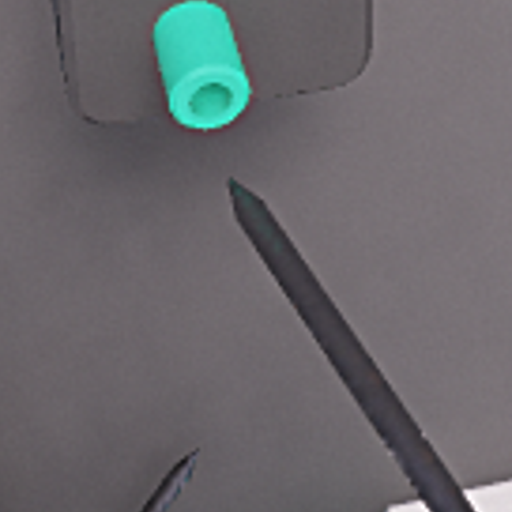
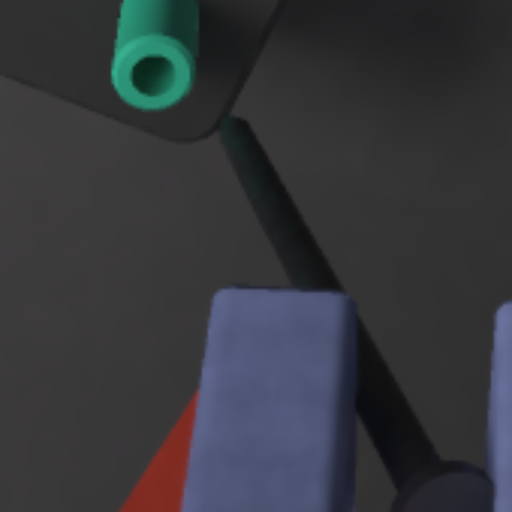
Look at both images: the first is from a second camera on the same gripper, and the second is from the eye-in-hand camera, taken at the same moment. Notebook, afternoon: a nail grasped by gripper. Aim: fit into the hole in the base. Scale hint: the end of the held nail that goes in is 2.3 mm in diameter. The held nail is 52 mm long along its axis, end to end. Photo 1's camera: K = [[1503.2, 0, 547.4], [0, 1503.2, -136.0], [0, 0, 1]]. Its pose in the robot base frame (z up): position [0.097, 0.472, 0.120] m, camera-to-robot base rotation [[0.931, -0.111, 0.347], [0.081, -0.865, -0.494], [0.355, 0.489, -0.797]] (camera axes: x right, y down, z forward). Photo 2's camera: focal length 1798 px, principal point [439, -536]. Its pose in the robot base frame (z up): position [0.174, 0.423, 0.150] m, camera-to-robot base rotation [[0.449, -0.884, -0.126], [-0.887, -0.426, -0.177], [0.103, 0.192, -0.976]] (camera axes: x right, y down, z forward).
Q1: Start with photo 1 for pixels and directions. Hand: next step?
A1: Tilt the nail's tail end 14 degrees to the left and 8 degrees nearer to the camera, pivoting on its tip. Shift the nail 5.4 mm nearer to the camera. Then push it straight in.
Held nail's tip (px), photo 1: [229, 179]
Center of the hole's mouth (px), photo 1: [210, 100]
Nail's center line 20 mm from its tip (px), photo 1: [362, 377]
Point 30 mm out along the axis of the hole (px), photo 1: [301, 417]
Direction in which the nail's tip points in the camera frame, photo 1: [-0.57, -0.52, 0.63]
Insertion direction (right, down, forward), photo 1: [-0.35, -0.49, 0.80]
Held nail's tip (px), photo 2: [225, 117]
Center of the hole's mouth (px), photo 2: [153, 75]
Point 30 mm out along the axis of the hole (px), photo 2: [124, 362]
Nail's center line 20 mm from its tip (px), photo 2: [287, 232]
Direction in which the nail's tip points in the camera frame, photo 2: [-0.30, 0.00, 0.95]
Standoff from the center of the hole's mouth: 2.9 mm
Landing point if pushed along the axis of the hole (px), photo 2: [225, 94]
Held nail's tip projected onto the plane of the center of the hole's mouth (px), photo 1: [222, 154]
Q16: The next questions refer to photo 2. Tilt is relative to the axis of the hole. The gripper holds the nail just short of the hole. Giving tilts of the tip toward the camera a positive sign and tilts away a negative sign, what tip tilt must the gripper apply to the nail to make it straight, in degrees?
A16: +12°
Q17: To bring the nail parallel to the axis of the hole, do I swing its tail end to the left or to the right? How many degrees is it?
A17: 11 degrees left
